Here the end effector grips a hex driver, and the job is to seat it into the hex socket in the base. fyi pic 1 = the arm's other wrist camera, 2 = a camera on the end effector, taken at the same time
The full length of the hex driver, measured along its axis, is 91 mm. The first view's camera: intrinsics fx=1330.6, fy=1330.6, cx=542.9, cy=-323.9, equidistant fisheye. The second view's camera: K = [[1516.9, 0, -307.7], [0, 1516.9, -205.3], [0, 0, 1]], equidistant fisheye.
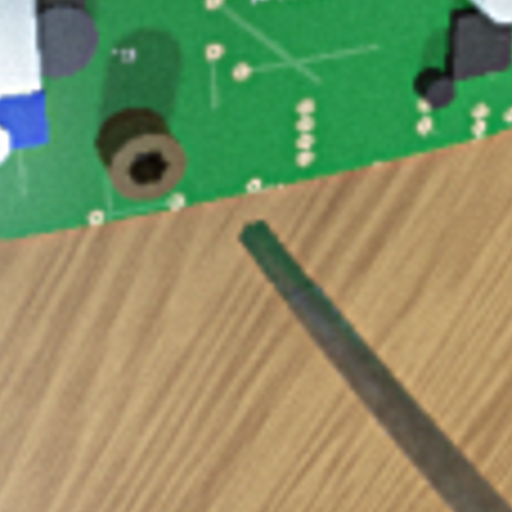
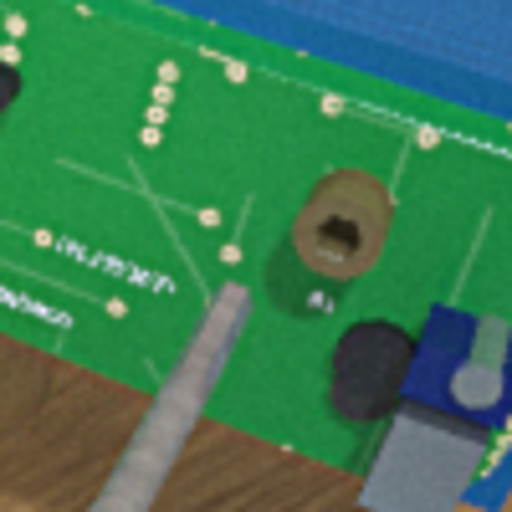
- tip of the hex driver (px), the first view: [254, 233]
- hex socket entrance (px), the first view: [148, 168]
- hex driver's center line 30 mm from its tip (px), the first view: [435, 457]
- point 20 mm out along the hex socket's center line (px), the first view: [233, 308]
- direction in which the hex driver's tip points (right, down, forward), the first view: [-0.55, -0.17, 0.82]
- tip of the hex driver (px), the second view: [233, 297]
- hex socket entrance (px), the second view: [338, 238]
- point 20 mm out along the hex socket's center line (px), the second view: [271, 387]
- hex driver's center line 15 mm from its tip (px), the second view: [161, 434]
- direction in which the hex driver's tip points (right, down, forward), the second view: [0.56, -0.31, 0.77]
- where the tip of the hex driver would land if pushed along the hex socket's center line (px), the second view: [275, 216]
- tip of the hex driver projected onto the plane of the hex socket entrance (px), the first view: [203, 156]
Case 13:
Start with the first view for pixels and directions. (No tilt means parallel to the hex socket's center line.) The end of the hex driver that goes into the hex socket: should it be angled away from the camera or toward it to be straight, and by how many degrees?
Toward the camera, 4°
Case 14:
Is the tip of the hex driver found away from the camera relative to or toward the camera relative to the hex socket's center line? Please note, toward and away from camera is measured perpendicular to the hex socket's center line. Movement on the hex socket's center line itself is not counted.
away
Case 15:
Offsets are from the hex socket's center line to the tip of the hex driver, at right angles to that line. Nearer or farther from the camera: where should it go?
nearer
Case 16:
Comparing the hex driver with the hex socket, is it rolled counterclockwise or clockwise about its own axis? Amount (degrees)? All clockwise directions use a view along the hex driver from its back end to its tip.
Can't tell exactly from this view: probably between 18° clockwise and 16° counterclockwise. I'd look again from closer, or from another side.
